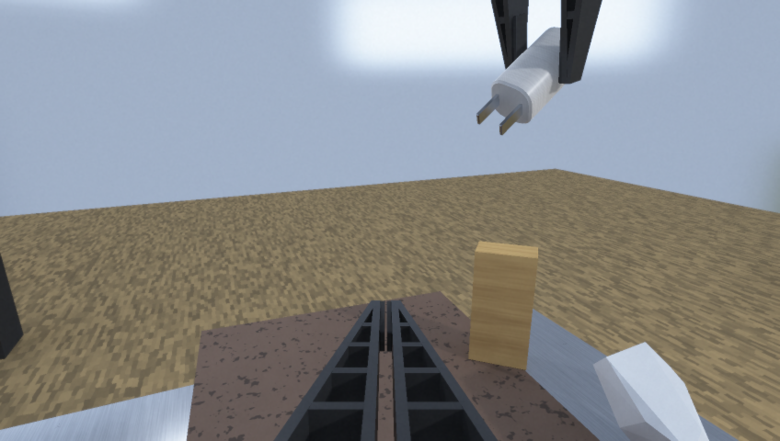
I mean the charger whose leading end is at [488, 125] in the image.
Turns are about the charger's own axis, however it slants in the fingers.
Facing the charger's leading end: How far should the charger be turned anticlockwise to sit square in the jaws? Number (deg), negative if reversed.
20
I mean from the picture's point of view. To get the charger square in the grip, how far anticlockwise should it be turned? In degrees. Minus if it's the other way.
20
